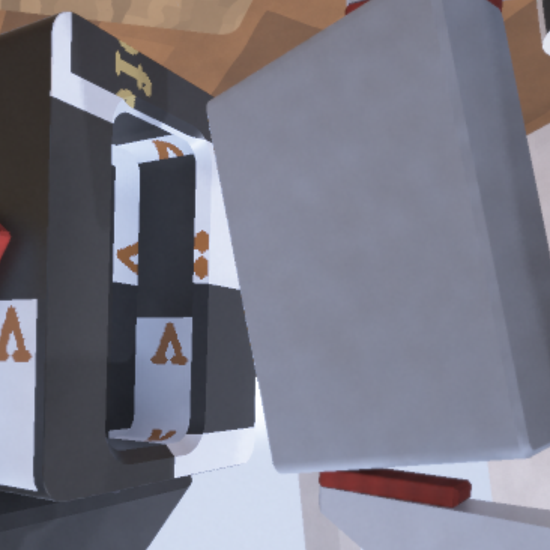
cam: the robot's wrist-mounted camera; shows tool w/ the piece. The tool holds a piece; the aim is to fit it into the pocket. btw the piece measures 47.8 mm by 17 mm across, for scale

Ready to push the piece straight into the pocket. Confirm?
No. Tilt the piece's back end 12° toward the bottom of the picture and 10° further from the camera, pivoting on its leading end. Turn it 6° clockwise, as seen from its back end. Shift the piece 7.9 mm further from the camera. Then slide it straight in.
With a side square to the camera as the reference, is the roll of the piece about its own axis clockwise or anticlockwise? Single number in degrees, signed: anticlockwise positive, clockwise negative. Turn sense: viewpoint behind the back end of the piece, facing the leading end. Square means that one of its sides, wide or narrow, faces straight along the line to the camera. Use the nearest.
-10
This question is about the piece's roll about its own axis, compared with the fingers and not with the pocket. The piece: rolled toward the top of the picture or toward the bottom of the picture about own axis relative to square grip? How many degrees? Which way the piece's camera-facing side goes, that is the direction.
down, 7°
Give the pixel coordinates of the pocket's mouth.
[163, 286]
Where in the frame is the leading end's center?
[279, 286]
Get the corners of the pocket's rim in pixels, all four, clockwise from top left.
[122, 102], [206, 143], [198, 441], [113, 454]
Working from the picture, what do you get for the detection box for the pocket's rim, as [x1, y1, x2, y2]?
[113, 102, 206, 454]
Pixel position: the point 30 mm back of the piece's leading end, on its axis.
[498, 216]
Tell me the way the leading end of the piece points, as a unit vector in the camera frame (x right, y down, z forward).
[-0.70, 0.15, 0.69]
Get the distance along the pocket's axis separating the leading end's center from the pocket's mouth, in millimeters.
25.8 mm
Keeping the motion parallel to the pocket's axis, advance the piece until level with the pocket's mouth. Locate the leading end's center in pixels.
[131, 292]
